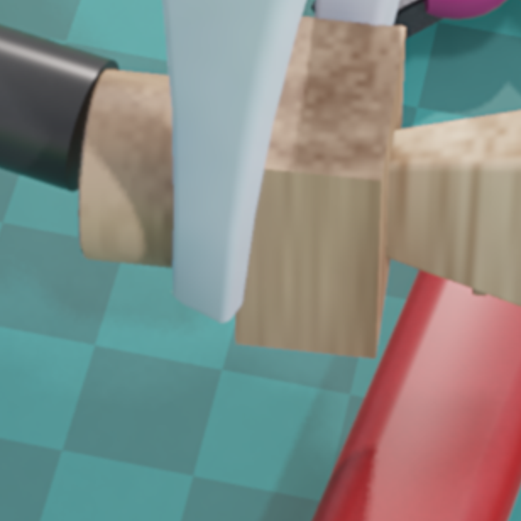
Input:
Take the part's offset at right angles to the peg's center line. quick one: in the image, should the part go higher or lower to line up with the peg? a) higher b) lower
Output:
a
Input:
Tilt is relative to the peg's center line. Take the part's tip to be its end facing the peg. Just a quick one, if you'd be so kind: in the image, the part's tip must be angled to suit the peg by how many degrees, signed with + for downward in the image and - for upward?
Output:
-12°
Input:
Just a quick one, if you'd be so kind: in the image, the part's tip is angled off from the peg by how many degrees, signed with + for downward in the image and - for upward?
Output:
+12°
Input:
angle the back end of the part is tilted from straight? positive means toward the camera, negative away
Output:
-6°
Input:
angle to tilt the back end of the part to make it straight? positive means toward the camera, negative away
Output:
+6°
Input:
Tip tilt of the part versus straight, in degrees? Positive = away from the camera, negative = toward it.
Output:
-6°
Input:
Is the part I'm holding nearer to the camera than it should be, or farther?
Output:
It's nearer than it should be.
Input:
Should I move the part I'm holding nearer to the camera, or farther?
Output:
I should move it farther.
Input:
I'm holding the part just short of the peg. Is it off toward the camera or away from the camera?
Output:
It's off toward the camera.
